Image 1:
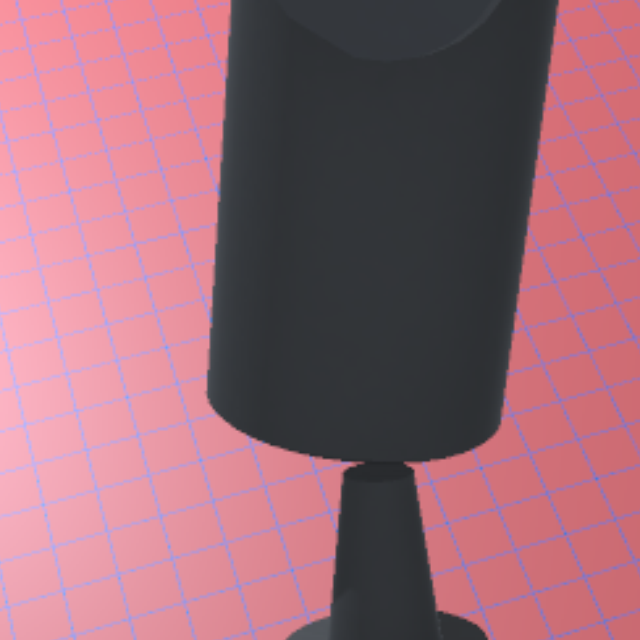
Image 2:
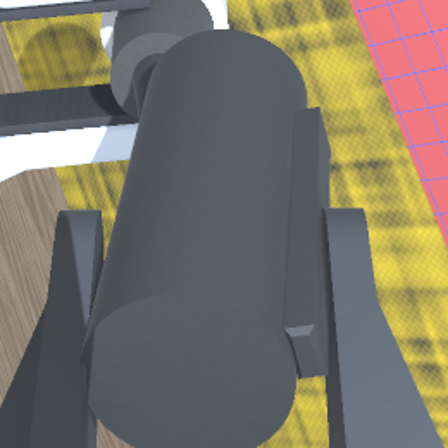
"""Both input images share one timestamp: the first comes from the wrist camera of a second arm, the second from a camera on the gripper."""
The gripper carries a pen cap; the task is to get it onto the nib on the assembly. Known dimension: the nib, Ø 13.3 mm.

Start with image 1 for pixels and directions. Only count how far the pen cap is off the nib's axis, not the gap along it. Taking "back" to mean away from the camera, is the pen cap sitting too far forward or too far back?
too far back

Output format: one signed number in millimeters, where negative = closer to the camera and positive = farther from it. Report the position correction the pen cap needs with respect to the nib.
-8.4

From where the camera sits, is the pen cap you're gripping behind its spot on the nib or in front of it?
Behind

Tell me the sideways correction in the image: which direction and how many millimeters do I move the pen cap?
Right, 1.2 mm

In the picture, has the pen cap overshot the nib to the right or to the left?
It has overshot to the left.

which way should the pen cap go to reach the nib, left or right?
right

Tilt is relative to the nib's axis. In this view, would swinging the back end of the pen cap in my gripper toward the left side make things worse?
No

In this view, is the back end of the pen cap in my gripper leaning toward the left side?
No

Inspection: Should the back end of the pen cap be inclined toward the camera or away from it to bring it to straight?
The back end should be inclined 7.3° away from the camera.

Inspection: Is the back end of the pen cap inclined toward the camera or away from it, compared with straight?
The back end is inclined 7.3° toward the camera.
